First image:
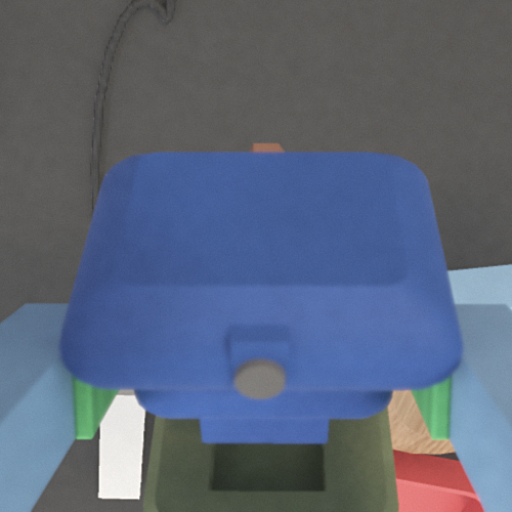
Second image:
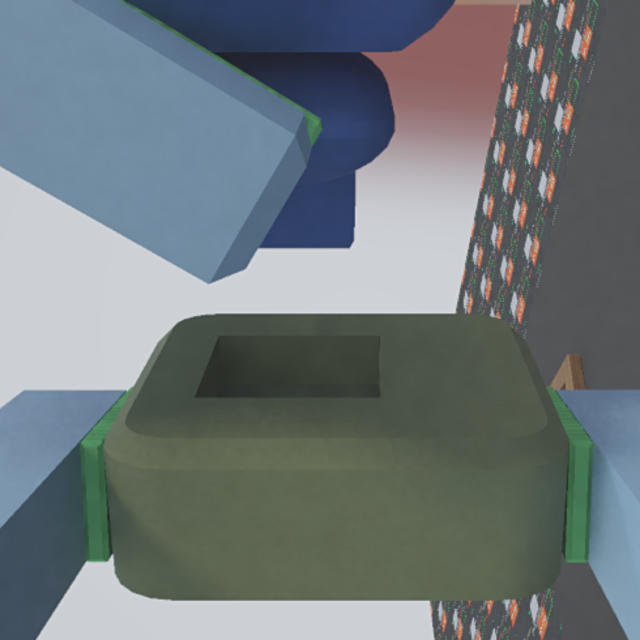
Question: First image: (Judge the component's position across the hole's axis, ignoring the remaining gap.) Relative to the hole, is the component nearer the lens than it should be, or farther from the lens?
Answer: Nearer
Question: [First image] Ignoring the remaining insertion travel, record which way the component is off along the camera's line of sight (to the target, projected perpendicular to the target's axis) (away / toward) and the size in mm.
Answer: Toward, 2.4 mm
